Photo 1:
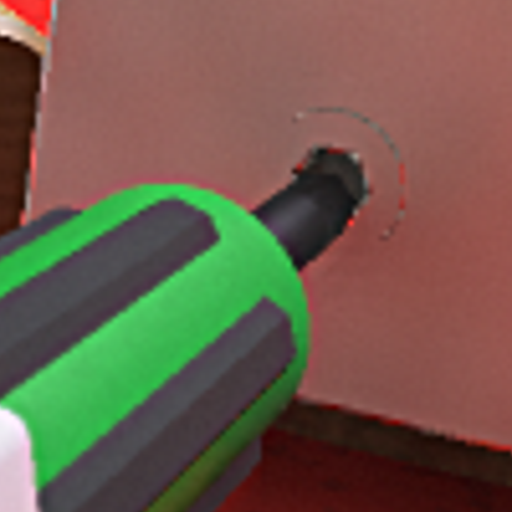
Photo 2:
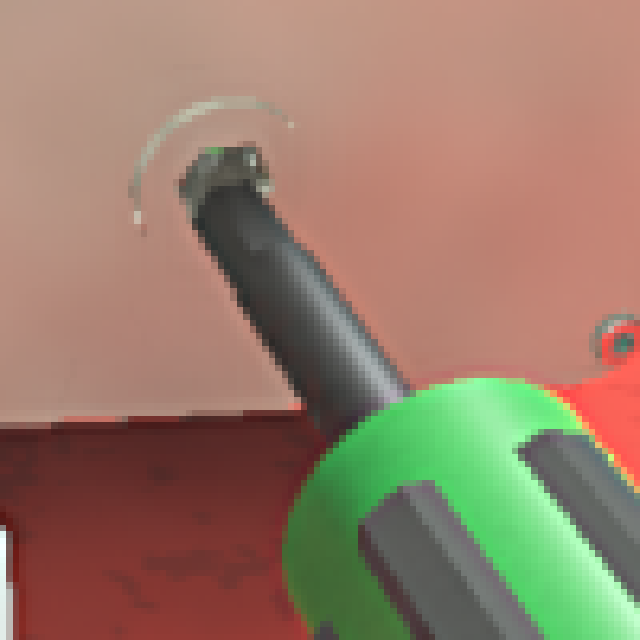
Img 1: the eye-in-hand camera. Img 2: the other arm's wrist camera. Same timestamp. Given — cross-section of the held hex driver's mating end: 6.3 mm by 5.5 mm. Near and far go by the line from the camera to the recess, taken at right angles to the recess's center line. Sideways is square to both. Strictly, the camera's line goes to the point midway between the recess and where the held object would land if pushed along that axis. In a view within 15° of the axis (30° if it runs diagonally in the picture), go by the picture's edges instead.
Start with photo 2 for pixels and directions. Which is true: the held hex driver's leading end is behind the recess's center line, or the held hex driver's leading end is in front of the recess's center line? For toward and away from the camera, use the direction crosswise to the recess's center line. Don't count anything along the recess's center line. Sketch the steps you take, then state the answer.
Photo 2: leading end at x=229, y=213, recess at x=224, y=187
Photo 1: leading end at x=324, y=202, recess at x=330, y=184
Let g be the gap along the axis, d the offset away from photo 2's camera, and s the offset to the right in photo 2
s ≈ -0.8 mm
In photo 2 it looks 1.8 mm out along the axis: 0.56 g + 0.83 d = 1.8
In photo 1 it looks 0.9 mm across the axis (down is positive): 0.98 d + 0.19 s = 0.9
Solving: g = 1.6 mm, d = 1.1 mm
=> Behind
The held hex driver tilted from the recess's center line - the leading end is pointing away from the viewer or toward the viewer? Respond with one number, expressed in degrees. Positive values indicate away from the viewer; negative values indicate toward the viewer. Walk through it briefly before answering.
If it were straight, the held hex driver would be seen about 35° from end-on
It's seen about 35° from end-on
Its rear end leans 35 - 35 = 0°
=> 0
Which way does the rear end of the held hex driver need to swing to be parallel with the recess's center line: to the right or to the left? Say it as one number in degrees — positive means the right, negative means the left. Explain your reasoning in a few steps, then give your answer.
Leading end at x=229, y=213
30 mm back along its center line: x=386, y=441
If it were straight, that would be at x=386, y=441
The difference has a component of 0.0 px to the right
At about 16.33 px/mm, that's 0.0 / 16.33 = 0.0 mm
Its rear end leans asin(0.0 / 30) = 0° that way
=> 0
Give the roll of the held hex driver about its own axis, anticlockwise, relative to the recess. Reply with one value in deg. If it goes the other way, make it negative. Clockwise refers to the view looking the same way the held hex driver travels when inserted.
12
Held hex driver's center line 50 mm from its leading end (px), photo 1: x=119, y=364
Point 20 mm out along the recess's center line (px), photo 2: x=322, y=326
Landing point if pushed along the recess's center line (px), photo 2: x=222, y=203
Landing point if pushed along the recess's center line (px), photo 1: x=329, y=198
